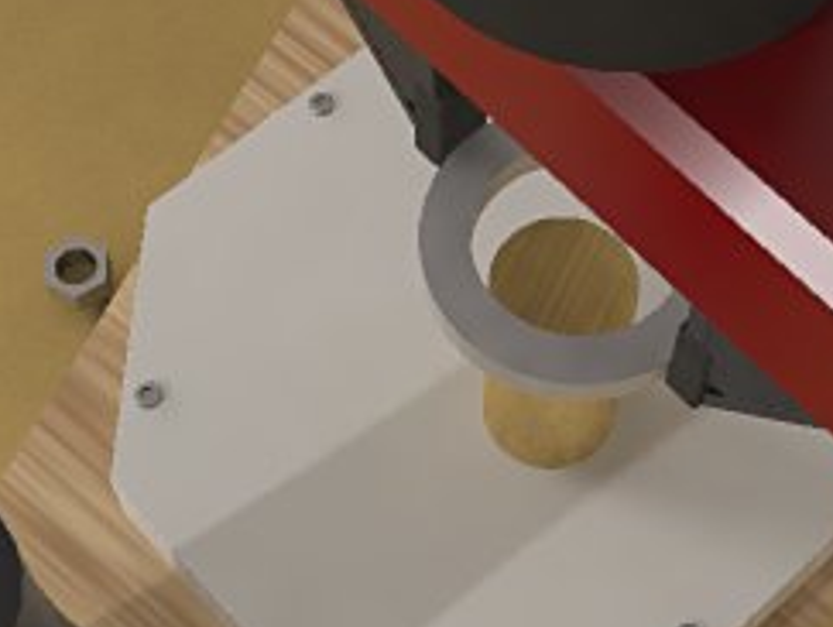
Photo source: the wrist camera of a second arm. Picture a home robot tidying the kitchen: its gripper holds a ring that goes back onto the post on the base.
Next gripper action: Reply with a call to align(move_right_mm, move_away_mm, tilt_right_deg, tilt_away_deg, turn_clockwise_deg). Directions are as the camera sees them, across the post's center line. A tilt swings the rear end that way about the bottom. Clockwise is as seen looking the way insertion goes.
align(-1.1, -1.4, 0, 0, 0)
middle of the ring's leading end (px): (576, 256)
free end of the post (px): (564, 283)
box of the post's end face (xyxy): [488, 216, 639, 353]
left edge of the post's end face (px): (488, 274)
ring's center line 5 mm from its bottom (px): (578, 238)
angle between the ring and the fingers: 0 degrees
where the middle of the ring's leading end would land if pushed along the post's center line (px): (573, 275)
